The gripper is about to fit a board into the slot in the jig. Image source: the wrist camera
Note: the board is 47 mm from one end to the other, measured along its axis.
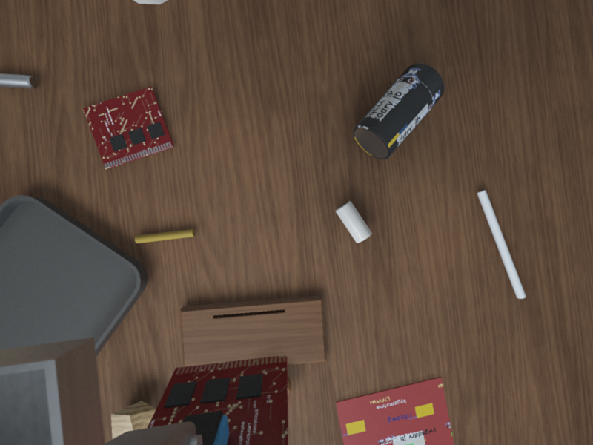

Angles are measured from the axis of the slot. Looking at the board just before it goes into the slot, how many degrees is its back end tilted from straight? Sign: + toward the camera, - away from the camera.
-18°
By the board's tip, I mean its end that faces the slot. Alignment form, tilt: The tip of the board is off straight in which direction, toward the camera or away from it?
The tip is off straight by 18° toward the camera.
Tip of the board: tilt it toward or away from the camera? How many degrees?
Away, 18°
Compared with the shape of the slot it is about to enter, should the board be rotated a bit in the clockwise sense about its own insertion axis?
Yes
